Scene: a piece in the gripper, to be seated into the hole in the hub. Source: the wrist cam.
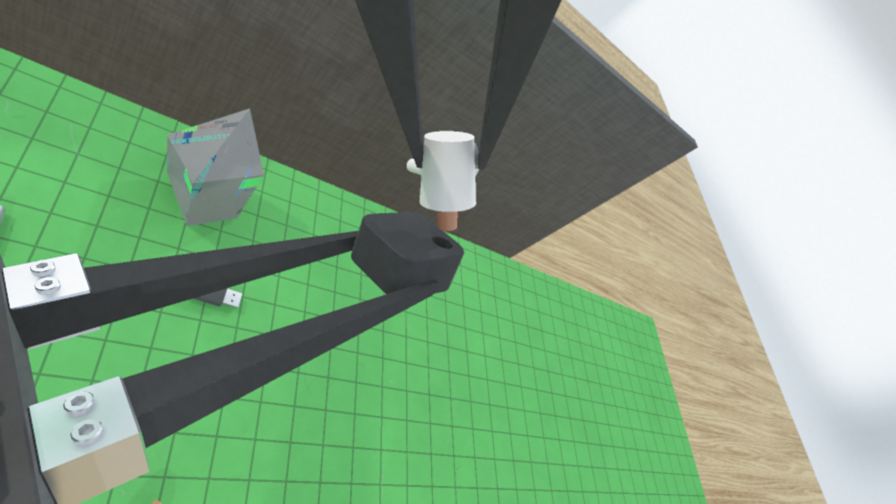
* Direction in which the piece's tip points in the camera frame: [-0.02, 0.91, 0.42]
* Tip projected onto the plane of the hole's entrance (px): (442, 239)
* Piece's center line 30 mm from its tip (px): (449, 145)
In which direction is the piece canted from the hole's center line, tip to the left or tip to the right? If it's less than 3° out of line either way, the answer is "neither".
Right
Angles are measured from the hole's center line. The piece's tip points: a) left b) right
b
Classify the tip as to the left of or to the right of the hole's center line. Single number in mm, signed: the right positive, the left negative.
-0.5
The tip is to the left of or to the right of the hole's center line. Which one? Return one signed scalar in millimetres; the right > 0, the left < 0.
-0.5
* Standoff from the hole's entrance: 5.3 mm
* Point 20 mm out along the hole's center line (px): (462, 194)
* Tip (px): (447, 227)
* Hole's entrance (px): (442, 242)
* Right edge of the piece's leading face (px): (456, 228)
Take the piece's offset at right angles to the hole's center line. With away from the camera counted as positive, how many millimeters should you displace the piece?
-2.4 mm
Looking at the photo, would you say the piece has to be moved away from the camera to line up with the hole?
No
